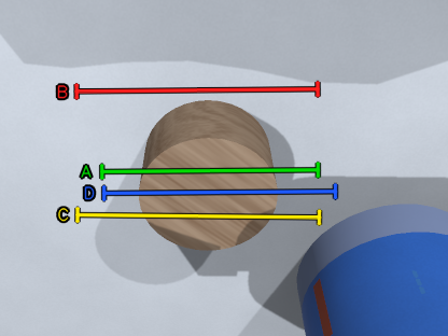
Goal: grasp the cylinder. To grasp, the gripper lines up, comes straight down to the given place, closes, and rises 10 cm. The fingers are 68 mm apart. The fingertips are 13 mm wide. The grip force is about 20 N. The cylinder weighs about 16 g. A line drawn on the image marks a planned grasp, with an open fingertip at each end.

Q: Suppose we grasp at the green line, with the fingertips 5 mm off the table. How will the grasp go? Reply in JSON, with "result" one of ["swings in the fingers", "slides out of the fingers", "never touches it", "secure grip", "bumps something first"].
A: {"result": "secure grip"}
